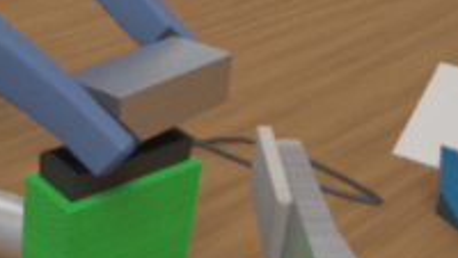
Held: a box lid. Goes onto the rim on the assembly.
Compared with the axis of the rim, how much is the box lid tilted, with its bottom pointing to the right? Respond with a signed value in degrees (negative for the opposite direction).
3

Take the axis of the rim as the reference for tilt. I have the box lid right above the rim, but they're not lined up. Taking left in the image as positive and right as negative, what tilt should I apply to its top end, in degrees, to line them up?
-3°

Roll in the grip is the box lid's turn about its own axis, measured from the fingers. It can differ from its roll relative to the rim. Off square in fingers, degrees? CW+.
+17°

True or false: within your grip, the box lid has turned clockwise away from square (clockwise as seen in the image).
True

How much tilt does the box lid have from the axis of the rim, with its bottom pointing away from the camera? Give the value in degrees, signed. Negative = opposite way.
-5

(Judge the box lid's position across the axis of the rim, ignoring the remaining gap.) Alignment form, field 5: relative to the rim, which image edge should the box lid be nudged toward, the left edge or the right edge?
Left edge

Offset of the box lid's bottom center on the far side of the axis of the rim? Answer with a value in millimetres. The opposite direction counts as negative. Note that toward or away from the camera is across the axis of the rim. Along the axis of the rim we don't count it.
7.5

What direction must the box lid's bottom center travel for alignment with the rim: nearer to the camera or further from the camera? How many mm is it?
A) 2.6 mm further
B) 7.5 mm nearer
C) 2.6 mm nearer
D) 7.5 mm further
B

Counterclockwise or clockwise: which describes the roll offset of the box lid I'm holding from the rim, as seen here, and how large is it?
Counterclockwise, 9°.

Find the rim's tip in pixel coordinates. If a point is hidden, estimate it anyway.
[118, 144]

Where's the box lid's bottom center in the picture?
[147, 114]

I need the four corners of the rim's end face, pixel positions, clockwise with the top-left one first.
[39, 152], [157, 114], [193, 137], [73, 179]

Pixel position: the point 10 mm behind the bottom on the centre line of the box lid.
[148, 86]

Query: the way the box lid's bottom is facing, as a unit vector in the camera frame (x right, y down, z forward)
[-0.02, 0.90, 0.44]

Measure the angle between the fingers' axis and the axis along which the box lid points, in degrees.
52

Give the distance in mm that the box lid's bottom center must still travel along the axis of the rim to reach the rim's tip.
8.2 mm

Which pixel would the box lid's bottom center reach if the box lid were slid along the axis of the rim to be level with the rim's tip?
[144, 136]

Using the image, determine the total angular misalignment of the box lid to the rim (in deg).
6
